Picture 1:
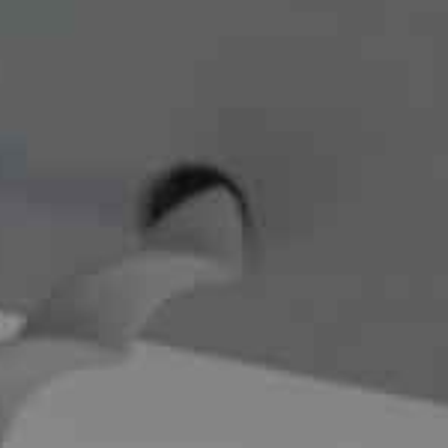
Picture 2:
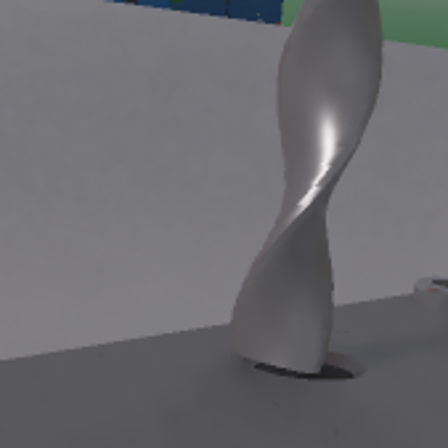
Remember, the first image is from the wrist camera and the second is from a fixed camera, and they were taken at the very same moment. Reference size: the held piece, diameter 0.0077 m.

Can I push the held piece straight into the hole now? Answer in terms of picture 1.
No. Tilt the held piece's tail end 6 degrees right, pivoting on its leading end. Move the held piece 3.0 mm left. Then push it straight in.
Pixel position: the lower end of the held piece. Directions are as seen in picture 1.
(223, 230)
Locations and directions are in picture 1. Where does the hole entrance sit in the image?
(191, 215)
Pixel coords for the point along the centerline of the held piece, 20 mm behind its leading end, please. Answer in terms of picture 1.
(112, 309)
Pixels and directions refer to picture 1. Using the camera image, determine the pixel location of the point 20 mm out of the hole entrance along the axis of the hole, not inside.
(100, 306)
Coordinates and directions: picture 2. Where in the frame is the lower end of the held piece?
(274, 360)
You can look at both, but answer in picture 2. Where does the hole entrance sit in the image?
(305, 363)
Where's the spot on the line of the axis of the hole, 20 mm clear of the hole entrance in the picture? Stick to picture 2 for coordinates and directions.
(331, 106)
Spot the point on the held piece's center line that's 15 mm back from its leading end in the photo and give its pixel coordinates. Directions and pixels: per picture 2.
(311, 168)
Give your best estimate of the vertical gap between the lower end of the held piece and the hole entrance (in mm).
0.4
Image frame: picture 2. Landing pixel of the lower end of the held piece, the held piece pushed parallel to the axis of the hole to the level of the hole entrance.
(273, 365)
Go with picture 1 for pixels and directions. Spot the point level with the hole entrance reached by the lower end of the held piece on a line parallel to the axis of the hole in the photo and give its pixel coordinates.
(225, 228)
